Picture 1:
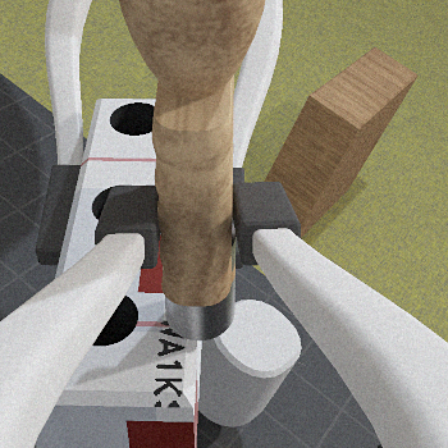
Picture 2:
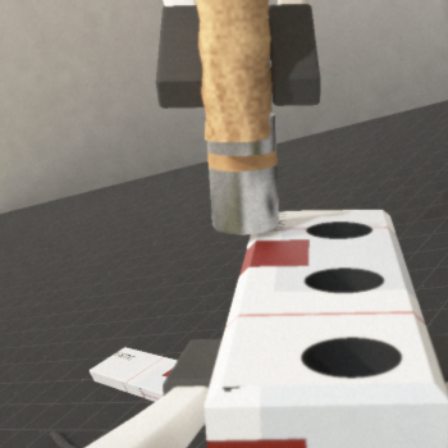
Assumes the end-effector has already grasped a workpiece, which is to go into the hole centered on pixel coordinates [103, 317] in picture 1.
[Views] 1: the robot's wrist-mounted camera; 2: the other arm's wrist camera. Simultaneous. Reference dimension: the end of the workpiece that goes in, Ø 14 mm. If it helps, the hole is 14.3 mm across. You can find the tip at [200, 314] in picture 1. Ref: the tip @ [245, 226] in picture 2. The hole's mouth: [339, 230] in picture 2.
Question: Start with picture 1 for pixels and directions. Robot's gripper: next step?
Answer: Move the workpiece 20 mm left and 3 mm away from the camera. Then guide it straight in.
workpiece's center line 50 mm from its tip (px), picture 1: [195, 121]
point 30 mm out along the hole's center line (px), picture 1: [89, 212]
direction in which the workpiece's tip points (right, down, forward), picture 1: [0.00, 0.77, 0.64]
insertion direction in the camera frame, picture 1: [0.00, 0.77, 0.64]
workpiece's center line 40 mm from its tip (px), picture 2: [236, 27]
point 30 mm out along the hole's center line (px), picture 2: [338, 85]
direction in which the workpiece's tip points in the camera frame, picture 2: [0.01, 0.94, 0.35]
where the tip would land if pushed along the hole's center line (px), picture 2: [246, 232]
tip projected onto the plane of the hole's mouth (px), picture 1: [200, 318]
